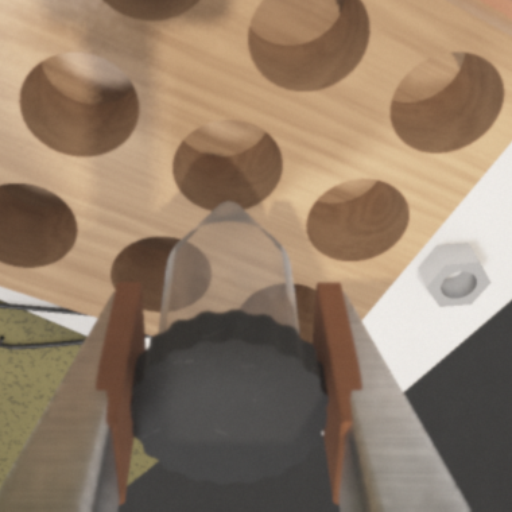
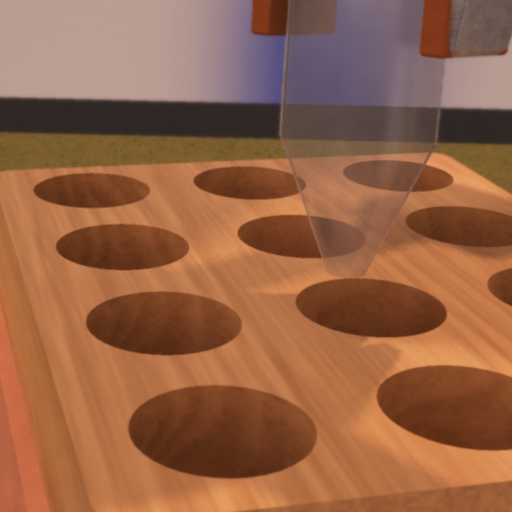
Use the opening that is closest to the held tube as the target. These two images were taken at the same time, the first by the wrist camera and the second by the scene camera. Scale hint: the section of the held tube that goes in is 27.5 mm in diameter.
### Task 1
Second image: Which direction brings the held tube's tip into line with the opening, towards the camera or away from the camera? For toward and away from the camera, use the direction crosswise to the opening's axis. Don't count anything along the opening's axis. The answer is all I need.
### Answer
away

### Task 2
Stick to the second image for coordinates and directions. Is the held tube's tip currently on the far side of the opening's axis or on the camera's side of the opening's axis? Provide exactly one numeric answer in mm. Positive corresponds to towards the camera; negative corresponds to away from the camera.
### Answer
6

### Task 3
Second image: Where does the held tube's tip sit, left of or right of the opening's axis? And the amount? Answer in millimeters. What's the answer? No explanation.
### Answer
left, 5 mm
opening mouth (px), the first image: [227, 168]
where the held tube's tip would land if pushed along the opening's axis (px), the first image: [227, 193]
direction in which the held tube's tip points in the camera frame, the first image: [0.00, -0.46, 0.89]
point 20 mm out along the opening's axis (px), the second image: [379, 205]
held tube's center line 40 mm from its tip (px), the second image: [364, 51]
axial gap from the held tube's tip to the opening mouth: 9 mm

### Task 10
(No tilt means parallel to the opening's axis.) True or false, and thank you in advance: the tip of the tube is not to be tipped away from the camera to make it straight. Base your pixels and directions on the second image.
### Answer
False

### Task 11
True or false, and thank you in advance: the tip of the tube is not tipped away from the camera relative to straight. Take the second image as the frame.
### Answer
True
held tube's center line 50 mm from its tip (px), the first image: [228, 357]
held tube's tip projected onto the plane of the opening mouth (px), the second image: [342, 316]
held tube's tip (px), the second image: [345, 272]
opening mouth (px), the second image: [370, 306]
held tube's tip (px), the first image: [228, 213]
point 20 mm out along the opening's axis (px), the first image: [232, 215]
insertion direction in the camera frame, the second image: [-0.02, 0.94, 0.35]

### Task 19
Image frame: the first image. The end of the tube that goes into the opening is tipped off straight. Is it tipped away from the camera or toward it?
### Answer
away

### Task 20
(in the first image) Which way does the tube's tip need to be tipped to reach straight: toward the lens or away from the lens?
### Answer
Toward the lens, by 5°.
